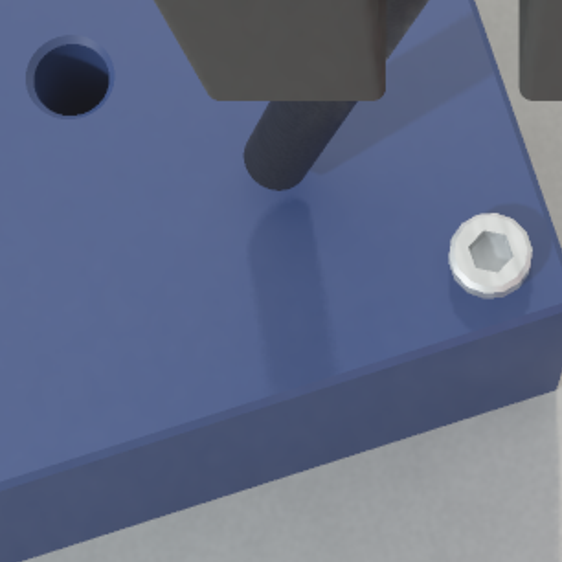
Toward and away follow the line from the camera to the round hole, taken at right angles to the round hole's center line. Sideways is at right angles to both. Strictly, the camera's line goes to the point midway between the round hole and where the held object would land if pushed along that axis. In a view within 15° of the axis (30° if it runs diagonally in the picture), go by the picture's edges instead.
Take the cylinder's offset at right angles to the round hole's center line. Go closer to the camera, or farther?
Farther.
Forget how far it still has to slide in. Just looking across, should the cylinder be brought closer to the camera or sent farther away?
farther away
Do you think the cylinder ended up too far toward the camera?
Yes
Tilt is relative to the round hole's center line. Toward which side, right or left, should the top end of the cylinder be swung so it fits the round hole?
left
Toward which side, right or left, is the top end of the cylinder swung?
right
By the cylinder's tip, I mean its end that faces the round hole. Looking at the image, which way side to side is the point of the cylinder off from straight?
Left
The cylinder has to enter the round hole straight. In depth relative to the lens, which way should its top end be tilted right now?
Away from the lens
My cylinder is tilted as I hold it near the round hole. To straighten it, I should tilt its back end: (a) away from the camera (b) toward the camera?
a
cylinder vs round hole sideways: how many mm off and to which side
11.9 mm, right
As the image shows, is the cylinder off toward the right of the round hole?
Yes
